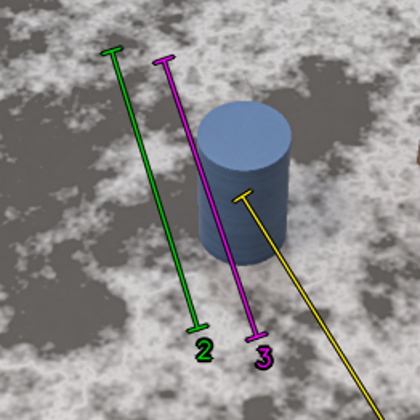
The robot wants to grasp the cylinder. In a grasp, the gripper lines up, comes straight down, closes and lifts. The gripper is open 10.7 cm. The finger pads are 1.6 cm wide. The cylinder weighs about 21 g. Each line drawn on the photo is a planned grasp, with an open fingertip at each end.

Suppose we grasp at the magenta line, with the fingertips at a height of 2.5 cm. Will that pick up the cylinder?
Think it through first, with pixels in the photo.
Open fingertips: (163, 60) and (256, 336)
Way in: clear.
The fingers overlap it by 1.8 cm from their tips.
Width at the pads: 2.4 cm
Once gripped, the pads press on it about 15° from head-on.
Weight: about 21 g
Center of mass: (243, 184), 0.9 cm horizontally from the middle of where it's gripped
The pads can hold that.
Answer: Yes
